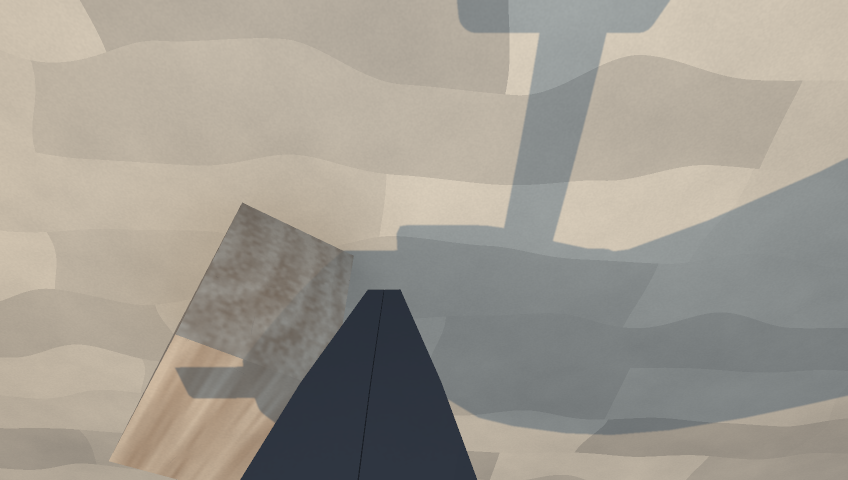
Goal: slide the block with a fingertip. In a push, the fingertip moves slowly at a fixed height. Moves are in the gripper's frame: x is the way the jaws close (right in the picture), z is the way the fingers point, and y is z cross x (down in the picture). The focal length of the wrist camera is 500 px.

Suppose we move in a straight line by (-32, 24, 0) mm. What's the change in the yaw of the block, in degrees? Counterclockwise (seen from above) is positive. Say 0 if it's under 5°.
0
